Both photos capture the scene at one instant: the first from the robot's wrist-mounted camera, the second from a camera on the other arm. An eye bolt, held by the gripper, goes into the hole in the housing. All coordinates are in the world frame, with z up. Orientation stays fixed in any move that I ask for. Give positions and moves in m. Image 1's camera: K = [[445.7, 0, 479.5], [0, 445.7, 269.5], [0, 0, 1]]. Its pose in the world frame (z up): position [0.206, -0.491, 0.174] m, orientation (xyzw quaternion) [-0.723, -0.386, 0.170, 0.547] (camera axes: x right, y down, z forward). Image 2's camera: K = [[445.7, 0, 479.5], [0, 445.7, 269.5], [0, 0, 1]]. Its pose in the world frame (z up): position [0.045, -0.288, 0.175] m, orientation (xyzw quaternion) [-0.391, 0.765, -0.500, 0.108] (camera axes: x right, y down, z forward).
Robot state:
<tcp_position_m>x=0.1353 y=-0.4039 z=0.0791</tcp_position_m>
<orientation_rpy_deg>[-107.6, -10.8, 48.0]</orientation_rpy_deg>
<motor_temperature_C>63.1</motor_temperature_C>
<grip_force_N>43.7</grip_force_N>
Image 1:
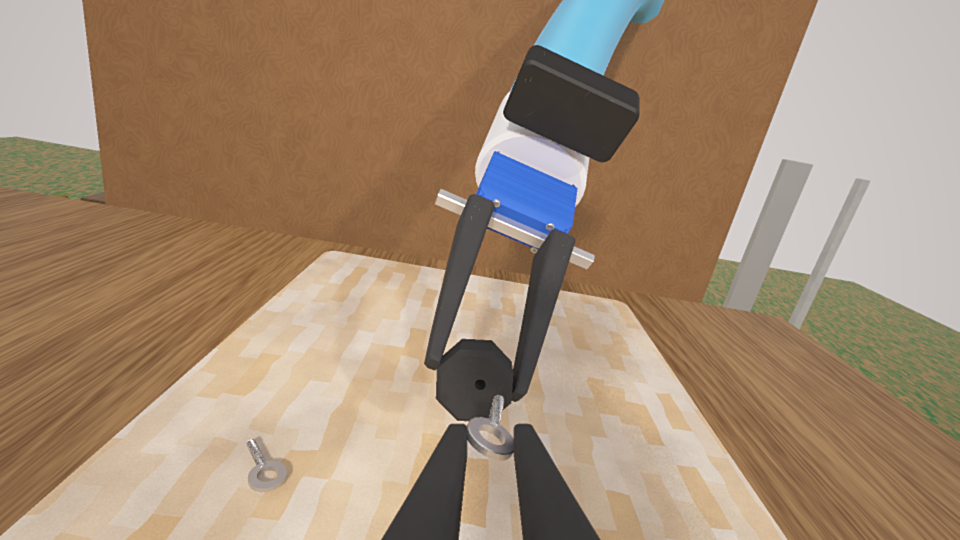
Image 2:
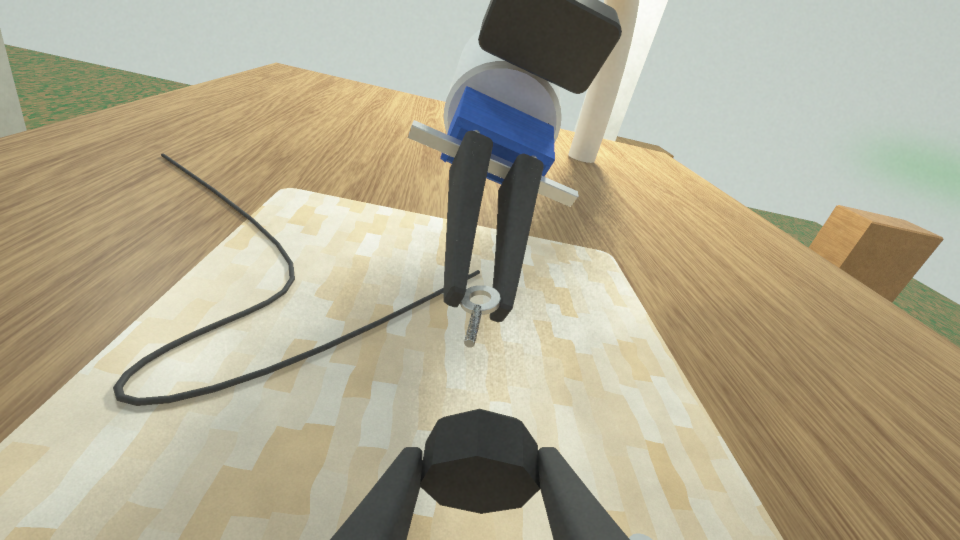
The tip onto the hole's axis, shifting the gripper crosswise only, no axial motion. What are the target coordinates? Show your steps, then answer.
Now at x=0.1353 y=-0.4039 z=0.0791
Move by x=-0.0030 y=-0.0051 z=-0.0081
x: 0.1353 - 0.0030 = 0.1323
y: -0.4039 - 0.0051 = -0.4090
z: 0.0791 - 0.0081 = 0.0710
Answer: x=0.1323 y=-0.4090 z=0.0710

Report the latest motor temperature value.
63.1 C
